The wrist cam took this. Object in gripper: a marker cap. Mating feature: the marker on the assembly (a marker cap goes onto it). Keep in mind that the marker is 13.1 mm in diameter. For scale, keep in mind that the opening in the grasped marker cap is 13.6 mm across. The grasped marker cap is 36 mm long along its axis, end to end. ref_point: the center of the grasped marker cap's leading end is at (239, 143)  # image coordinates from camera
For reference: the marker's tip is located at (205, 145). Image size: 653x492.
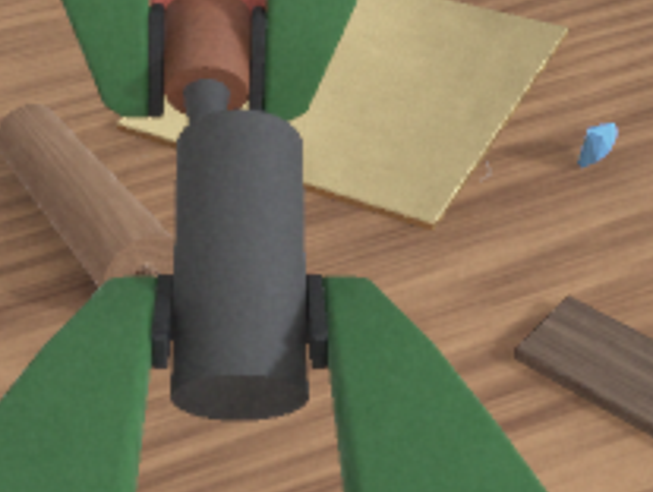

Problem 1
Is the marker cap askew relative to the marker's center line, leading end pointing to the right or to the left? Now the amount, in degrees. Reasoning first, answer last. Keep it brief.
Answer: Leading end at (239, 143)
30 mm back along its center line: (239, 355)
If it were straight, that would be at (239, 349)
The difference has a component of 0.3 px to the right
At about 8.26 px/mm, that's 0.3 / 8.26 = 0.0 mm
Its rear end leans asin(0.0 / 30) = 0° that way
=> 0°
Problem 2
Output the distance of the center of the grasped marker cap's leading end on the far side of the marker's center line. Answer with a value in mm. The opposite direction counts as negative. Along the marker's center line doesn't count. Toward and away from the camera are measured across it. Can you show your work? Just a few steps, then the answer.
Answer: Leading end at (239, 143), marker at (205, 145)
Gap along the axis ≈ 3.3 mm
Pushed straight on, it lands at (239, 122)
Its miss has a component of 23.4 px nearer to the camera
Scale that way ≈ 4.37 px/mm
Offset = 23.4 / 4.37 = 5.4 mm
=> -5.4
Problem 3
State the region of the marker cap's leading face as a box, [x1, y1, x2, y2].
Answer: [177, 108, 302, 175]
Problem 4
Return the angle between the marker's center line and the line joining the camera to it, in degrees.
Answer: 55
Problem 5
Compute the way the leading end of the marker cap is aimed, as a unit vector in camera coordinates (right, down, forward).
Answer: [0.00, -0.92, 0.39]
